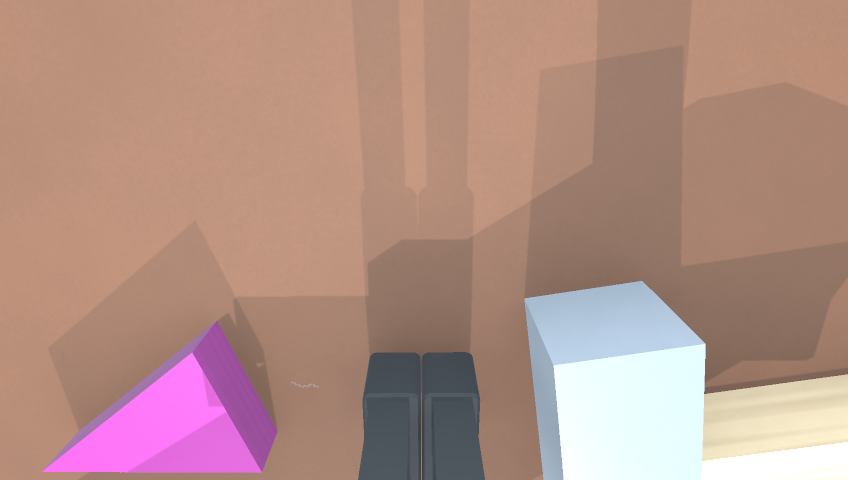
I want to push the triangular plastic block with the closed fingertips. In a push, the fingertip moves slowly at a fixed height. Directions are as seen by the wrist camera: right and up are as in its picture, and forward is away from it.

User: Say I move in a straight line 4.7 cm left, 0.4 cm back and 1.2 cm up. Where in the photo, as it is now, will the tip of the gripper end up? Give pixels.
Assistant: (194, 348)

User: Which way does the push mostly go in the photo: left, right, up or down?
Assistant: left

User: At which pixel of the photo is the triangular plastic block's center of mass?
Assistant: (178, 414)

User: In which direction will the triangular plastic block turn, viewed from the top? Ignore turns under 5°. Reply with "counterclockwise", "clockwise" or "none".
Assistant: counterclockwise
